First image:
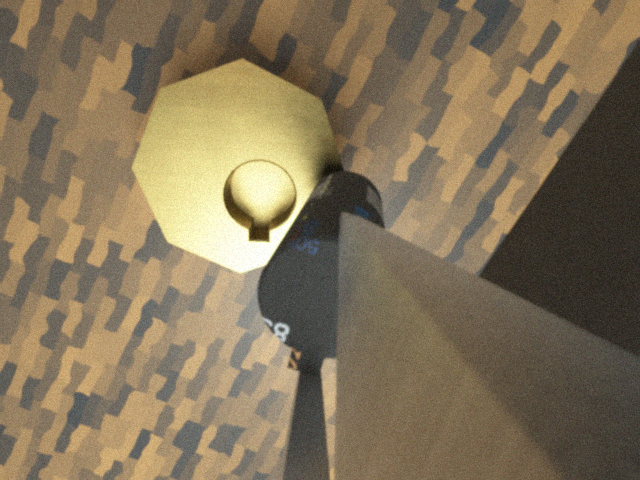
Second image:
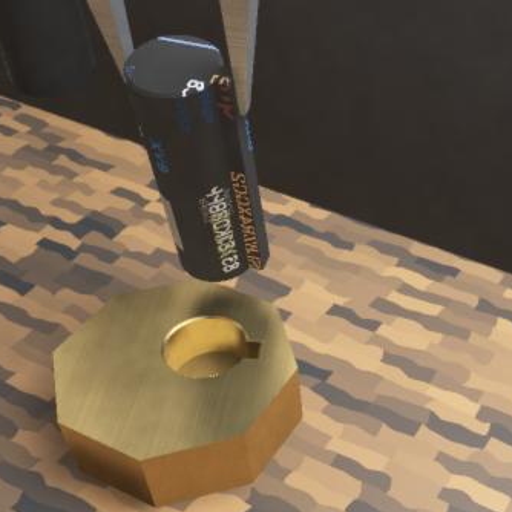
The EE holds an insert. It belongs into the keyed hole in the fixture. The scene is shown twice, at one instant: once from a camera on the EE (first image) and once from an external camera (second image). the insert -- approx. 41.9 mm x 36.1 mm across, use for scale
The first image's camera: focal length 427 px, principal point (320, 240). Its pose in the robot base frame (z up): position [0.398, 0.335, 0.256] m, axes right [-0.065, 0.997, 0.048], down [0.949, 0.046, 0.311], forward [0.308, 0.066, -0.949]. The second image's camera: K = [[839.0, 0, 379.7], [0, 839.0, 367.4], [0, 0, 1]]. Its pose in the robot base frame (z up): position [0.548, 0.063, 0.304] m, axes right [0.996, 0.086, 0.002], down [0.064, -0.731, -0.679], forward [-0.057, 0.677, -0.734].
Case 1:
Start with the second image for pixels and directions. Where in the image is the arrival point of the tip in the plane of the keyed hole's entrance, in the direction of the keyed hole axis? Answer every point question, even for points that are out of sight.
(223, 281)
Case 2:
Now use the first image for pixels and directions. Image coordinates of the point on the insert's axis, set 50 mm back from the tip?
(338, 238)
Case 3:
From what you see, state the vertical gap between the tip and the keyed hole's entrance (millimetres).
17 mm
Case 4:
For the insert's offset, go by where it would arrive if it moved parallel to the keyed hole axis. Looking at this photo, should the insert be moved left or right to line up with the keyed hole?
It should be moved left.
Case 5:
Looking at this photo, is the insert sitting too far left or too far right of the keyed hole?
It's sitting too far right.
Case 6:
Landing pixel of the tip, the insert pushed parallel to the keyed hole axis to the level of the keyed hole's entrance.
(341, 199)
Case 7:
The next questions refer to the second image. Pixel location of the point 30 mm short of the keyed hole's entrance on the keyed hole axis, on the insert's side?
(194, 295)
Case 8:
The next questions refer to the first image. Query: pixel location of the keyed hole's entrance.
(260, 196)
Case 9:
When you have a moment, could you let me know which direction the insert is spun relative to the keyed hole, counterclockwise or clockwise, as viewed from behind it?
Clockwise
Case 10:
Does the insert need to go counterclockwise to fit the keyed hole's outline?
Yes
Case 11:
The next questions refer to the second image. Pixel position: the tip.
(218, 253)
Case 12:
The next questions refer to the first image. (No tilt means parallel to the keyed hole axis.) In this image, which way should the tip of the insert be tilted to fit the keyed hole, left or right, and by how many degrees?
Left, 9 degrees
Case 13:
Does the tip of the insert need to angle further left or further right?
Further left
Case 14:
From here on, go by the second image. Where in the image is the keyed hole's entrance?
(205, 345)
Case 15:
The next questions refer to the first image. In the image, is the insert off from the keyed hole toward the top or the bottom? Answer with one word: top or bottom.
bottom
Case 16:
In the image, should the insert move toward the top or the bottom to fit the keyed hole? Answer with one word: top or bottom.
top
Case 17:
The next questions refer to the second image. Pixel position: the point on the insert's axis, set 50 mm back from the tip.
(199, 173)
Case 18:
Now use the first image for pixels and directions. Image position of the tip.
(345, 207)
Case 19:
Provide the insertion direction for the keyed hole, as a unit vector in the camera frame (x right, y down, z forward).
[-0.05, -0.31, 0.95]
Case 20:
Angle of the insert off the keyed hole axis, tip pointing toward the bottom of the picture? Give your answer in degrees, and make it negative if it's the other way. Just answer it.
0
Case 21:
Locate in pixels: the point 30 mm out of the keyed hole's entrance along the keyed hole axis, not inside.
(254, 210)
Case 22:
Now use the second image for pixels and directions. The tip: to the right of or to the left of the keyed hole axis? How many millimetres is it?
right, 14 mm
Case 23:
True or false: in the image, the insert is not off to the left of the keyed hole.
True
